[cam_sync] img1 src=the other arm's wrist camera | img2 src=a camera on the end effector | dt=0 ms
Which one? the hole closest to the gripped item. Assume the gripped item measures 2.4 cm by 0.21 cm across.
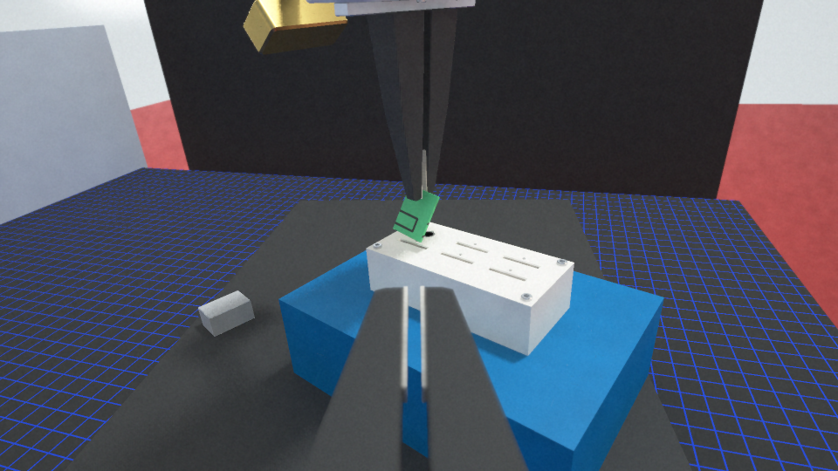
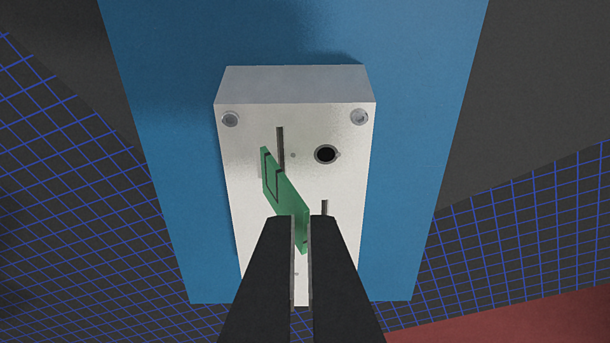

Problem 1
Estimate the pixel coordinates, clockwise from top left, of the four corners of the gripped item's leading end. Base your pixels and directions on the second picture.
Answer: (259, 147), (265, 145), (267, 190), (262, 192)
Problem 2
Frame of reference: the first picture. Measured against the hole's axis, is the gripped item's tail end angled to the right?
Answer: Yes
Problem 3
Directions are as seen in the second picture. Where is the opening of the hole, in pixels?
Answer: (280, 155)
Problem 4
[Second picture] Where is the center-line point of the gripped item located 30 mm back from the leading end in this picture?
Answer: (302, 229)
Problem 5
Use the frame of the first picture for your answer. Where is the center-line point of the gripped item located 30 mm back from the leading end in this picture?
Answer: (423, 193)
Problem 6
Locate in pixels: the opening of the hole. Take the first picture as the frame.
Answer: (412, 243)
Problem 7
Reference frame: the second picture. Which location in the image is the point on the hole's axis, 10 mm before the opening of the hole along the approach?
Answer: (279, 171)
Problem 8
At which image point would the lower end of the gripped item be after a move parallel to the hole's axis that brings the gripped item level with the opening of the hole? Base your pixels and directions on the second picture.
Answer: (265, 156)
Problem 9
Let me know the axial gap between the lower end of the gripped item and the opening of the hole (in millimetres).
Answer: 8.7 mm
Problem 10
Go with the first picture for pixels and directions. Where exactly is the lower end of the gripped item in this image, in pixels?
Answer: (406, 235)
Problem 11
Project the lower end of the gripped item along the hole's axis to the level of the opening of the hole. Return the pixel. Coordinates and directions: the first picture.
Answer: (407, 247)
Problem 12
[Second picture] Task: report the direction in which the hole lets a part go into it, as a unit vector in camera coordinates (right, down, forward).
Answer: [-0.01, -0.61, 0.79]
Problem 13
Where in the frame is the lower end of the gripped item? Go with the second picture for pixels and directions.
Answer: (263, 170)
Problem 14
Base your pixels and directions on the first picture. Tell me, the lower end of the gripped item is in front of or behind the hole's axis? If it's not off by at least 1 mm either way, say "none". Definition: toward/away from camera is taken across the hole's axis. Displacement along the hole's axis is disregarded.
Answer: In front
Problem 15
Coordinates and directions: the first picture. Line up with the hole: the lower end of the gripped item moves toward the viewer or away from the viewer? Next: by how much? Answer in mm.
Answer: Away, 4.8 mm
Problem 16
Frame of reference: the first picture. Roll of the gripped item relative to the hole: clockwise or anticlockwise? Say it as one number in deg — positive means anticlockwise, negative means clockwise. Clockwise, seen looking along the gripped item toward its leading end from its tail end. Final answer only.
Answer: 0
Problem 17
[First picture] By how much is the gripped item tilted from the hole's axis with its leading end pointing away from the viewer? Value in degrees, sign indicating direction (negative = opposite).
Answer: -16
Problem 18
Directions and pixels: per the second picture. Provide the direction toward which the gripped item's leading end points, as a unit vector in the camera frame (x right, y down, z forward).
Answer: [-0.48, -0.65, 0.59]
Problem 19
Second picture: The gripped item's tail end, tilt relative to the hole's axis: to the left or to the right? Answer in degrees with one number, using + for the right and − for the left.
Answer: +29
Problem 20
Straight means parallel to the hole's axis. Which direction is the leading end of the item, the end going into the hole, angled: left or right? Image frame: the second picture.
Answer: left
